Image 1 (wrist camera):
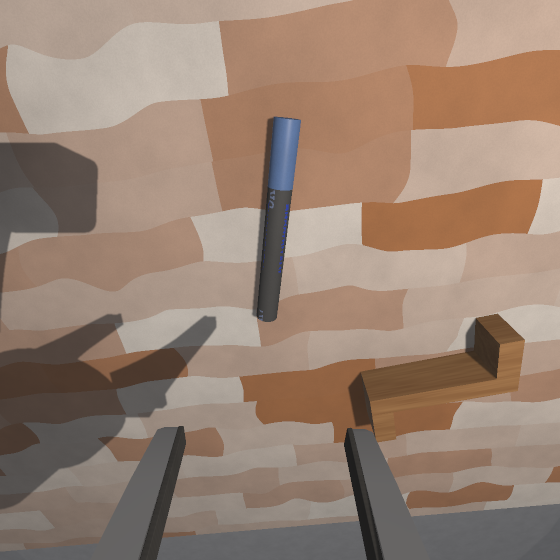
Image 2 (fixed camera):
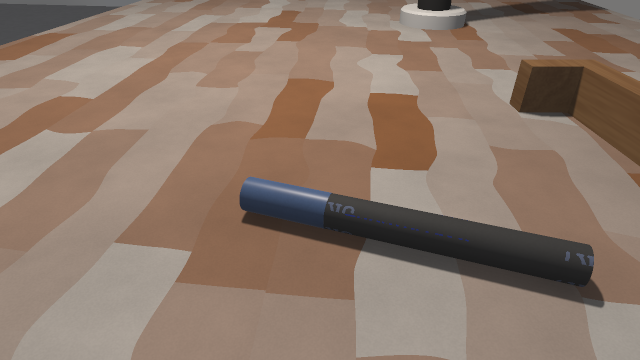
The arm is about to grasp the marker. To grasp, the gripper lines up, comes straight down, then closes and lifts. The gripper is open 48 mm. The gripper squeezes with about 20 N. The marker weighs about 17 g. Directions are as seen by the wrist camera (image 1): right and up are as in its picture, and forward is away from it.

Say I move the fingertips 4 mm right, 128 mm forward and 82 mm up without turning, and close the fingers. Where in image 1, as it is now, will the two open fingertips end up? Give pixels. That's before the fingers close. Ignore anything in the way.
(244, 227) and (314, 229)

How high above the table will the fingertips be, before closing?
8 mm

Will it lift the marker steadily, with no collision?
Yes

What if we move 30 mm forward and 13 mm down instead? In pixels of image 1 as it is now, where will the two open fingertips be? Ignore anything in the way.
(207, 431) and (330, 433)

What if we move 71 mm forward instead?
(224, 370) and (318, 371)
